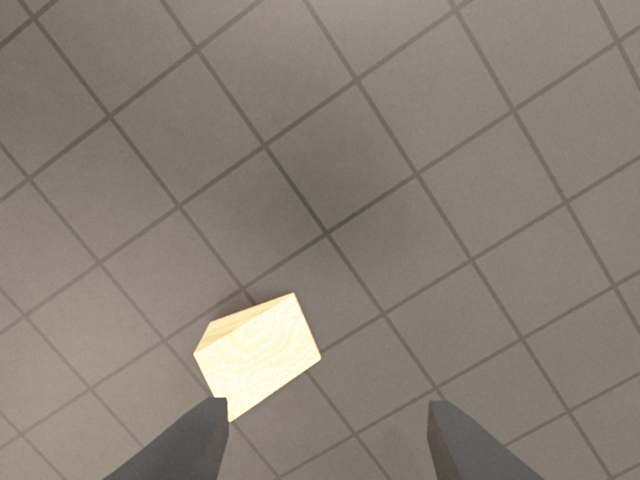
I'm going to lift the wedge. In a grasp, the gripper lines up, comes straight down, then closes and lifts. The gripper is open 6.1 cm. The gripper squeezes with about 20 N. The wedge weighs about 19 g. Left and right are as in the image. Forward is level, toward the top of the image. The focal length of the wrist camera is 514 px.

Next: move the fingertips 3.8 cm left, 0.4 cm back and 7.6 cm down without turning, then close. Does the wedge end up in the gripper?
No
